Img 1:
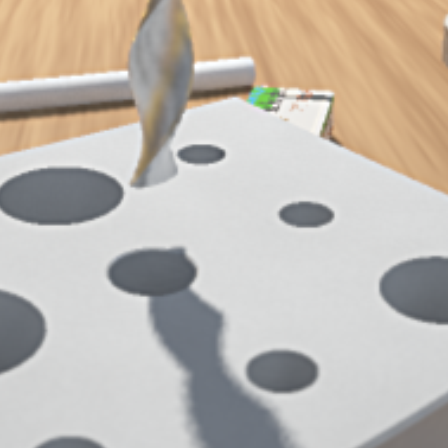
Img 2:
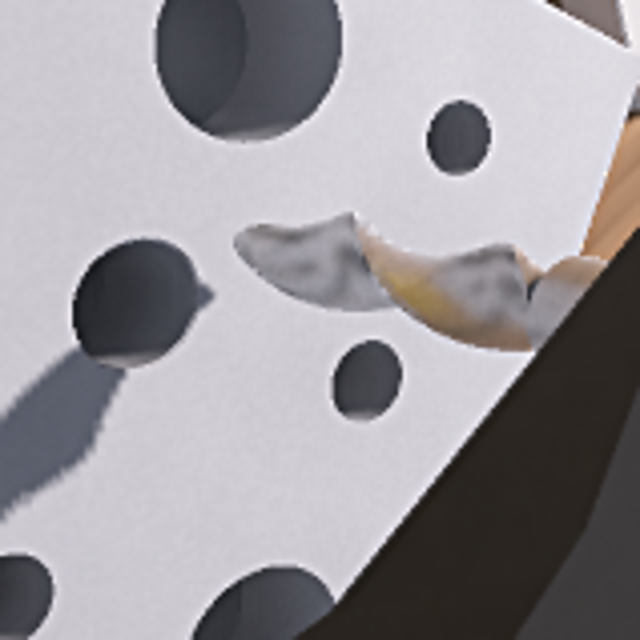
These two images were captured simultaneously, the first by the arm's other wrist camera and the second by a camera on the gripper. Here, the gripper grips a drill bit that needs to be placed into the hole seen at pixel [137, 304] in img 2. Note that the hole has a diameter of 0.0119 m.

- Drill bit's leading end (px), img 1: (153, 177)
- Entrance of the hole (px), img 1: (152, 270)
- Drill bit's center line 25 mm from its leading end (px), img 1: (164, 5)
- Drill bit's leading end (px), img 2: (275, 245)
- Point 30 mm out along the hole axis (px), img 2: (310, 330)
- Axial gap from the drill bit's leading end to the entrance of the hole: 9.2 mm
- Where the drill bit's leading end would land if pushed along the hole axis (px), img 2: (225, 239)
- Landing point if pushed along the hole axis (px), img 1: (155, 234)
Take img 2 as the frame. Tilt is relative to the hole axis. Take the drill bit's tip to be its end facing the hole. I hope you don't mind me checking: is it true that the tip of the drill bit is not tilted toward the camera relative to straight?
No
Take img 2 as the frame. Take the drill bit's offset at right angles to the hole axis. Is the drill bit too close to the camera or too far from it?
Too far
